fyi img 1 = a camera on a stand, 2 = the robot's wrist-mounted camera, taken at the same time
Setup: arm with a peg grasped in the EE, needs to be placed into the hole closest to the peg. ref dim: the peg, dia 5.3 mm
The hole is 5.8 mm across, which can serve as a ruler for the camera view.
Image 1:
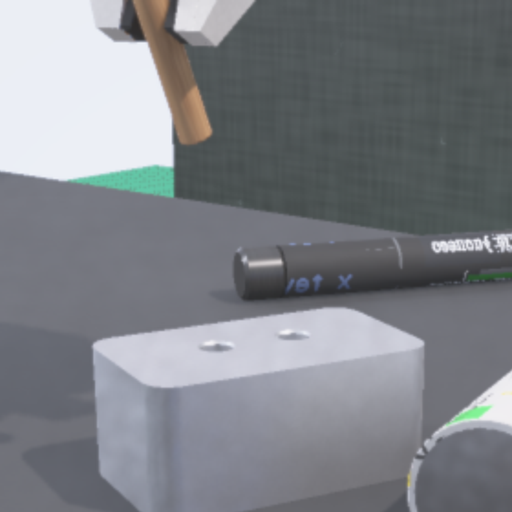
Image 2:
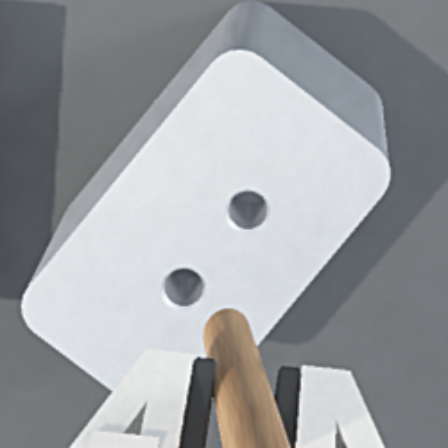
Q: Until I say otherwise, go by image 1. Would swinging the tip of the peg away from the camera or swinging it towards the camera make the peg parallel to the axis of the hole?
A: Towards
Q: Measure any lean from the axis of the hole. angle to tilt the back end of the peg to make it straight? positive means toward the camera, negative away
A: -10°
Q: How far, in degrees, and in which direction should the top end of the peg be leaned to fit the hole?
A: 16° to the right
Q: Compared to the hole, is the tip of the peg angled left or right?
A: Right.
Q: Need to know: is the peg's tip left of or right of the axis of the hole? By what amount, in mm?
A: Left, 2.4 mm
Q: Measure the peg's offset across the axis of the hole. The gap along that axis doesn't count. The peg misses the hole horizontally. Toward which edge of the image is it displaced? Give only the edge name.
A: left
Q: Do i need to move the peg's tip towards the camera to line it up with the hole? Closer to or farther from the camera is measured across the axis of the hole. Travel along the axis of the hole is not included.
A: No
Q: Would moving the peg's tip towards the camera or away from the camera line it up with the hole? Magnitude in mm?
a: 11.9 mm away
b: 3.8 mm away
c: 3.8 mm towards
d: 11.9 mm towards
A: b
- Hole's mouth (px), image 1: [216, 346]
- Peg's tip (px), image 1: [196, 139]
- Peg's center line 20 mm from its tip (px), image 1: [156, 17]
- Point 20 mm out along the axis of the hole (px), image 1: [213, 232]
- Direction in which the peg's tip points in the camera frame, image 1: [0.26, 0.83, 0.50]
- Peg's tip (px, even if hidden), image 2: [226, 332]
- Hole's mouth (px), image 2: [247, 211]
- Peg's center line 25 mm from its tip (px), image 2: [249, 421]
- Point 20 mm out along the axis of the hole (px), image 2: [235, 289]
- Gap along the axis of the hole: 36.0 mm
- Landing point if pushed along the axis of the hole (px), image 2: [250, 182]
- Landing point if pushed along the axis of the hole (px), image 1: [202, 352]
